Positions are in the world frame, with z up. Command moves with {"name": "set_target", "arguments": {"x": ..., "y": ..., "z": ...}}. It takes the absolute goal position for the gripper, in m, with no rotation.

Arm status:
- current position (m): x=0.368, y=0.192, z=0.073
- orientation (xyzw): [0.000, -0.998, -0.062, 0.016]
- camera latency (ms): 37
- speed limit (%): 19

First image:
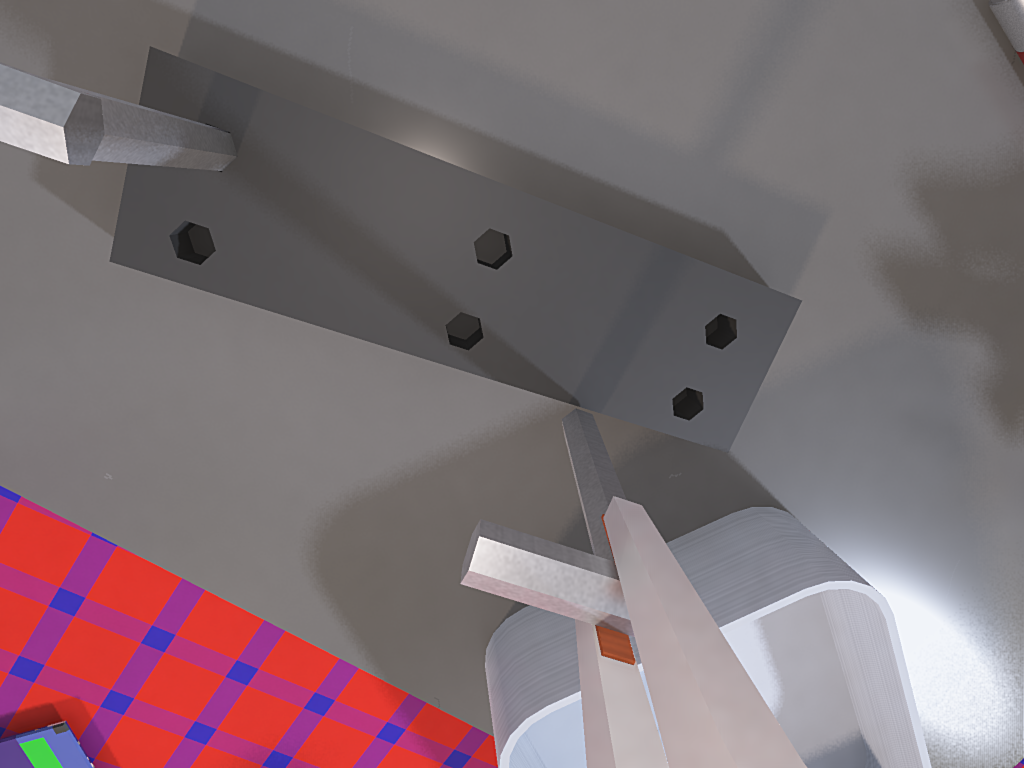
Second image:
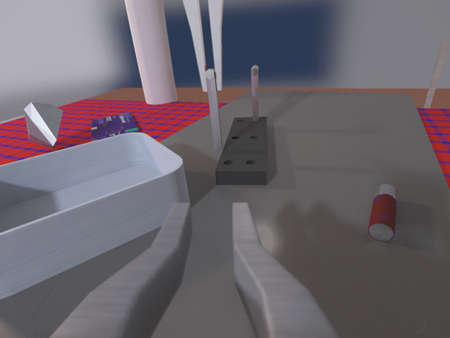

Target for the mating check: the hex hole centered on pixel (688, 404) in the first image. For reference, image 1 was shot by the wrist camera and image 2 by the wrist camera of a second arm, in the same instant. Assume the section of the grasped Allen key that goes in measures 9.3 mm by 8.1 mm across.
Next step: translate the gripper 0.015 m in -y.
{"name": "set_target", "arguments": {"x": 0.368, "y": 0.177, "z": 0.073}}
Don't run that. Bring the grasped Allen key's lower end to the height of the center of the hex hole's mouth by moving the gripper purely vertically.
{"name": "set_target", "arguments": {"x": 0.368, "y": 0.192, "z": 0.071}}
